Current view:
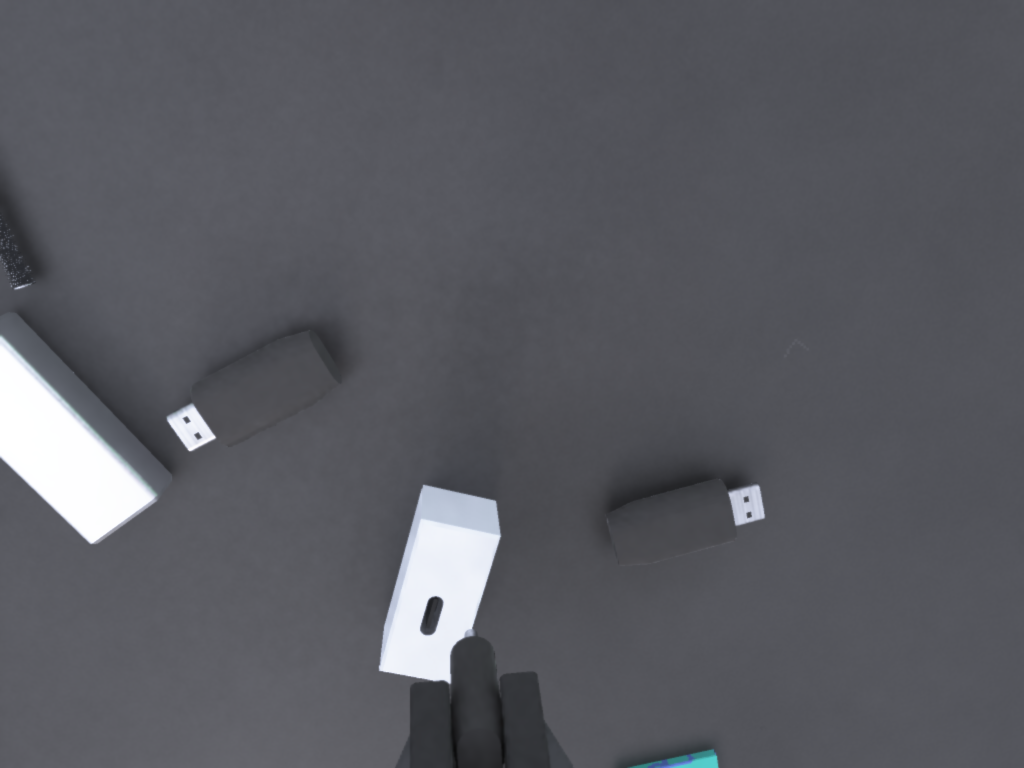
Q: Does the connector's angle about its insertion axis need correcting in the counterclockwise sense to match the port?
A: No.

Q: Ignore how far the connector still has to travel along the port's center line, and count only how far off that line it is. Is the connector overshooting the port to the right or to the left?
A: right

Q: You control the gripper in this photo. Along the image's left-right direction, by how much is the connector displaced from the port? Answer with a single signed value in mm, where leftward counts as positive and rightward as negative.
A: -7 mm

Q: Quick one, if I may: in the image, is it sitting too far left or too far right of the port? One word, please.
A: right

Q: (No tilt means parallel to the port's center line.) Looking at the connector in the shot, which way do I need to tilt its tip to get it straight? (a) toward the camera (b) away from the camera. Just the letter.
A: a

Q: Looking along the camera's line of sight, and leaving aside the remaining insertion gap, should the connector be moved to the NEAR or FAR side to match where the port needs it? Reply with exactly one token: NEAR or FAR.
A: NEAR

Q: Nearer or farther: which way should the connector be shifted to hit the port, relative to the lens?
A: Nearer
